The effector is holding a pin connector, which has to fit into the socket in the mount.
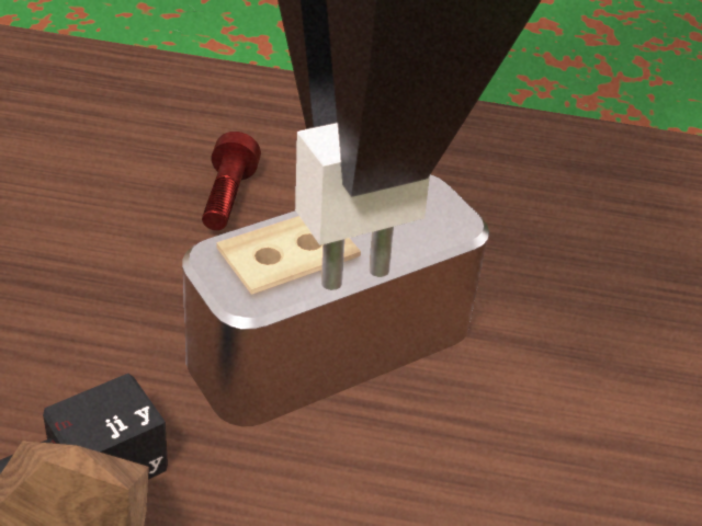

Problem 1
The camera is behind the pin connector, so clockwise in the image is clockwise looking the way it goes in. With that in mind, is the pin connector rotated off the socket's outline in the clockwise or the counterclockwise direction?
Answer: It's rotated off in the clockwise direction.
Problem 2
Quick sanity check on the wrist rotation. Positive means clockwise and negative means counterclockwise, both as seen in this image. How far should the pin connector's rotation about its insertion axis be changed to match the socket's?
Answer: -6°
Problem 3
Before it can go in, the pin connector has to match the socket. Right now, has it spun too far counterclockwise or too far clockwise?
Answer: clockwise
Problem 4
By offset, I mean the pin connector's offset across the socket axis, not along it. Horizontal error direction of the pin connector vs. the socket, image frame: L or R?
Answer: R
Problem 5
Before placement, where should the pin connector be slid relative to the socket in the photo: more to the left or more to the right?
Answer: It should be slid more to the left.
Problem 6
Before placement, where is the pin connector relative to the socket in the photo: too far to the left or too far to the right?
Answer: It's too far to the right.
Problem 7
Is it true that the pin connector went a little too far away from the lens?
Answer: No
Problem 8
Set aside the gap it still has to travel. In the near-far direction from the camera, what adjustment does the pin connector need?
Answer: Move it farther from the camera.
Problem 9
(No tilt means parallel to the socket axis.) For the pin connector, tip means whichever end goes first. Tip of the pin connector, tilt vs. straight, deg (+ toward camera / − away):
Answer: 2°
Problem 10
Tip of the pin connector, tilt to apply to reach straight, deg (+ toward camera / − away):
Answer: -2°
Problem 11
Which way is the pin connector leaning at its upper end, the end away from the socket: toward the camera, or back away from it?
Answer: Back away from it
